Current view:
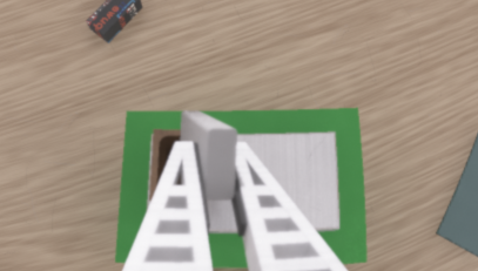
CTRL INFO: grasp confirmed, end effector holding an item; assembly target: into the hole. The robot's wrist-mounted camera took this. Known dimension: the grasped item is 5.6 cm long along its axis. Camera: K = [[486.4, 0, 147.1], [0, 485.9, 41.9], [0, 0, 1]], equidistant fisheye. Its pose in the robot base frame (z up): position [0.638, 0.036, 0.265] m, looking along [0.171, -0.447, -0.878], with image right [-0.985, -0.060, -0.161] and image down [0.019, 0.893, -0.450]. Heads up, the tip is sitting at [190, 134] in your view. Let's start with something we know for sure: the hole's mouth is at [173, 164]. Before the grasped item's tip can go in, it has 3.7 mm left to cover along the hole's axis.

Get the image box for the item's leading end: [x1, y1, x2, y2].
[179, 110, 201, 158]
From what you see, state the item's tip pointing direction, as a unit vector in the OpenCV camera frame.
[-0.04, 0.07, 1.00]
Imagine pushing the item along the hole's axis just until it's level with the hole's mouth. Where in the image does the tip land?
[191, 137]
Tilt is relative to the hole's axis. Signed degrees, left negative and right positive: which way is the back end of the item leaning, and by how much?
+3°
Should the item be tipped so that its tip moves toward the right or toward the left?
Its tip should move toward the right.
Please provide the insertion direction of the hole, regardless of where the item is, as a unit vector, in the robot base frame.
[0.00, 0.00, -1.00]
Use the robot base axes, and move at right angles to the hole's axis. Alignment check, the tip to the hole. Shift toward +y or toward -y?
+y
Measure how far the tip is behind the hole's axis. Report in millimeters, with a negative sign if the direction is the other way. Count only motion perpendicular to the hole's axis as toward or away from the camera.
6.7
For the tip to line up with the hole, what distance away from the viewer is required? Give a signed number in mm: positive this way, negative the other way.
-6.7
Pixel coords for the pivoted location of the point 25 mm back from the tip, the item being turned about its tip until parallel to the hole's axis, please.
[183, 111]
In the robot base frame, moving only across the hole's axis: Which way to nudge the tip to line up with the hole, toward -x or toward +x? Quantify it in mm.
5.6 mm +x
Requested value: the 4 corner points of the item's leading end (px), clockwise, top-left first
[181, 110], [201, 110], [199, 158], [179, 158]
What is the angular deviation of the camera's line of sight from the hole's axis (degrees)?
14
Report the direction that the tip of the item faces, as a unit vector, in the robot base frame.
[0.21, -0.38, -0.90]
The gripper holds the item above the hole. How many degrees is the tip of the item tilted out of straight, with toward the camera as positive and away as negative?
-26°
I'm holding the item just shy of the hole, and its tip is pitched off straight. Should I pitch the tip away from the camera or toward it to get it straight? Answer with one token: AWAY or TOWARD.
TOWARD
